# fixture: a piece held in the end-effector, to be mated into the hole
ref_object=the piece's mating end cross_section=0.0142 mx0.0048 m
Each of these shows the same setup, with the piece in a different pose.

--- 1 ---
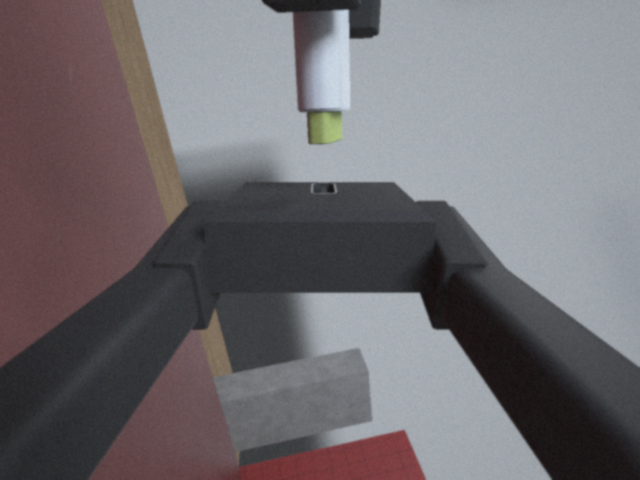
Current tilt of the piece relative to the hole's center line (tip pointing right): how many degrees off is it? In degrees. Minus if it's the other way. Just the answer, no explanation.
2.3

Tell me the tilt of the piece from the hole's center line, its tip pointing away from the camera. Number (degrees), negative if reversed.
0.1
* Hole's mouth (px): (323, 188)
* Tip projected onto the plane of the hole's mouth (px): (325, 193)
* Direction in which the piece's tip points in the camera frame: [0.04, 0.95, 0.30]

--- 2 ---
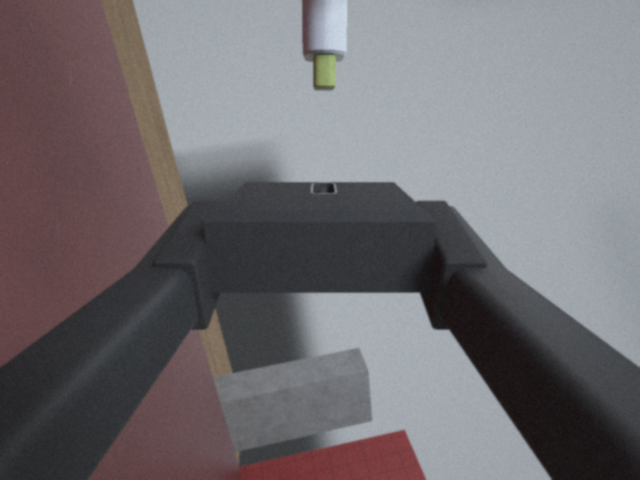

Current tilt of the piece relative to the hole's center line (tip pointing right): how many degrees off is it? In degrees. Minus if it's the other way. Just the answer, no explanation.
0.0

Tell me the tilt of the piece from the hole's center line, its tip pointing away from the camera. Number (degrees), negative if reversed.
0.0
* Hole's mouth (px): (323, 188)
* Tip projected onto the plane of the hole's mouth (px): (323, 188)
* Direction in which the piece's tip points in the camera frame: [0.00, 0.95, 0.30]

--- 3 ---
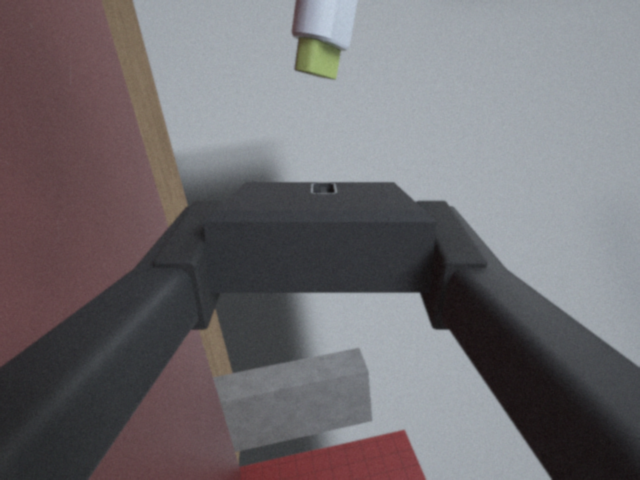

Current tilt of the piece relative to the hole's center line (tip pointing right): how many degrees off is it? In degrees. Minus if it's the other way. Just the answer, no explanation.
-9.6

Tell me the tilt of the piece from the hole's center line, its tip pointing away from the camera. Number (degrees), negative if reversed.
2.6
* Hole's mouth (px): (323, 188)
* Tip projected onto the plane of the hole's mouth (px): (316, 189)
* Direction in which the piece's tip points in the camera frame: [-0.17, 0.93, 0.34]

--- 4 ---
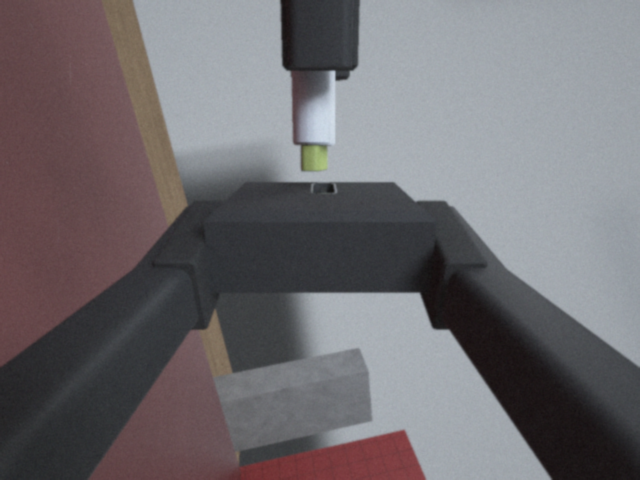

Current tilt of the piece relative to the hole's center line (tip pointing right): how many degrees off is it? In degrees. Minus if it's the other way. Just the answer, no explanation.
0.3

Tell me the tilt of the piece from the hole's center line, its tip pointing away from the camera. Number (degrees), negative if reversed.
-5.4
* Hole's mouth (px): (323, 188)
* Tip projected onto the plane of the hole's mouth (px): (314, 183)
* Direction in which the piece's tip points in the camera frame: [0.01, 0.98, 0.21]

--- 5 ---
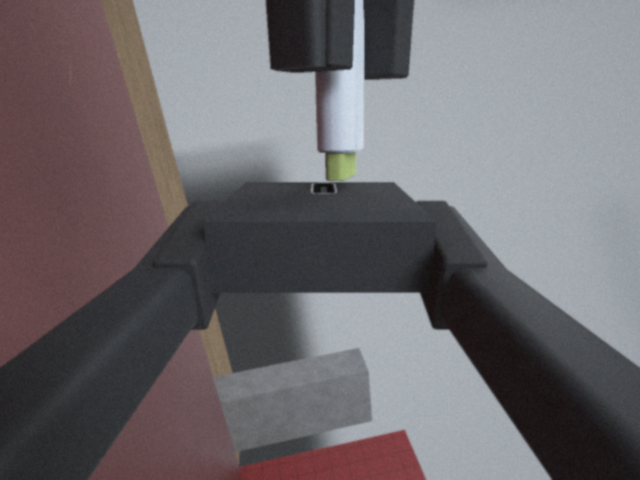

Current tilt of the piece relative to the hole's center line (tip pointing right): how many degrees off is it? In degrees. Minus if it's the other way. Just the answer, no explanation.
1.5

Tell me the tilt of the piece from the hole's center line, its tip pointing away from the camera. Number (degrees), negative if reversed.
-1.7
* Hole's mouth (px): (323, 188)
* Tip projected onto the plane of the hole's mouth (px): (341, 187)
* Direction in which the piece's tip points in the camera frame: [0.03, 0.96, 0.27]

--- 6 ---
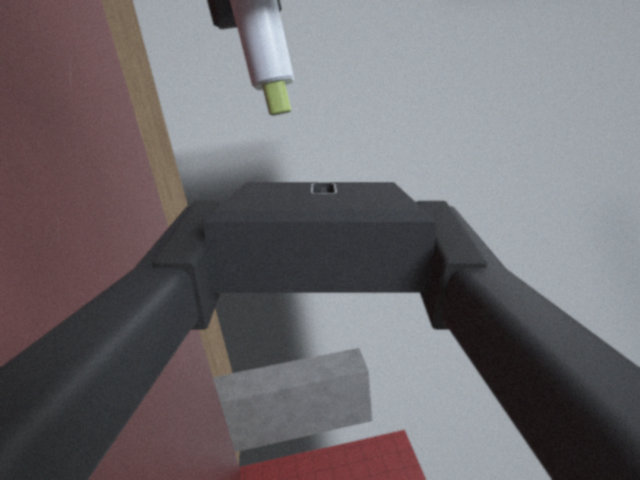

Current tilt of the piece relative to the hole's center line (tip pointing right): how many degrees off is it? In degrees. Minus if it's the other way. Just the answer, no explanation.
12.3

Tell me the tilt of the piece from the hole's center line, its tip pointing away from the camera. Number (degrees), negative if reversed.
-1.1
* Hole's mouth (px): (323, 188)
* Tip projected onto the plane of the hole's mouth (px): (283, 187)
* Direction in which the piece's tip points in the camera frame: [0.21, 0.93, 0.29]

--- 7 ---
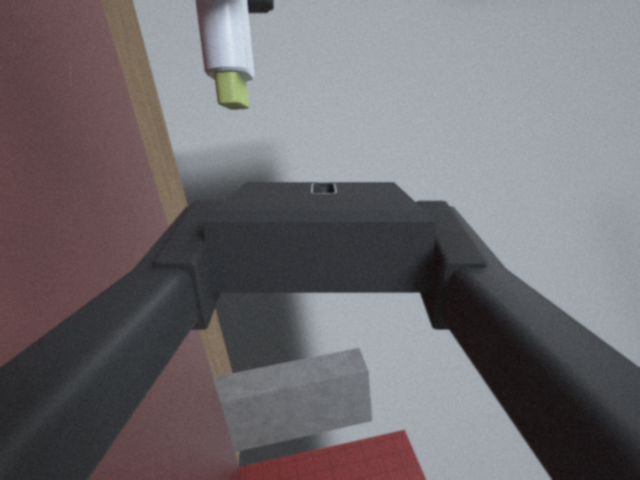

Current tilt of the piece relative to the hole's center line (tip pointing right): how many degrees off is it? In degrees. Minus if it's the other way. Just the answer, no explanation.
3.7

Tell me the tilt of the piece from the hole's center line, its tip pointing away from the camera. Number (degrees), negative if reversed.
-4.8
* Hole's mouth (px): (323, 188)
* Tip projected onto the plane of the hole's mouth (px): (239, 188)
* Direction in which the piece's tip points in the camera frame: [0.07, 0.97, 0.23]
